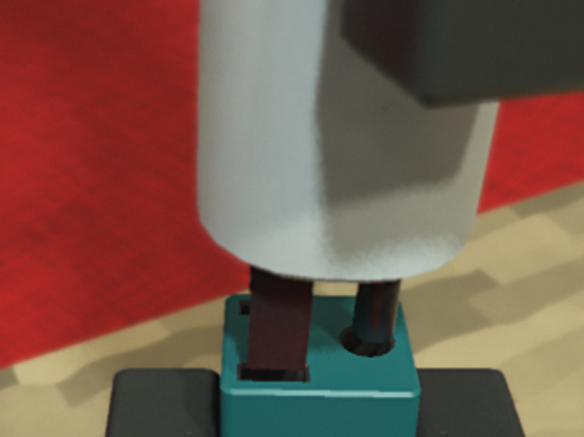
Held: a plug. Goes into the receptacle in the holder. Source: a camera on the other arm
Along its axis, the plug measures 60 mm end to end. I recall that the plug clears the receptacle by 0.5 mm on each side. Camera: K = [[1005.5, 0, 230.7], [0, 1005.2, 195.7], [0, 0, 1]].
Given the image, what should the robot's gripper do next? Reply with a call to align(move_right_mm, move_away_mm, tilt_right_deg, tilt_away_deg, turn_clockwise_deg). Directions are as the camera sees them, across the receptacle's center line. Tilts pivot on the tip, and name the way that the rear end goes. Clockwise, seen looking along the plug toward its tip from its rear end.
align(-0.4, 2.1, -2, 6, 0)
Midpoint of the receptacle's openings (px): (316,339)
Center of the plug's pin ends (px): (320,329)
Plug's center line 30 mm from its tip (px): (345,96)
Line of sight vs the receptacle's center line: 54 deg
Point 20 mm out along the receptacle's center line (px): (324,187)
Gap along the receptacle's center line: 3 mm
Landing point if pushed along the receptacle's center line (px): (319,350)
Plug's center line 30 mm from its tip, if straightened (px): (333,82)
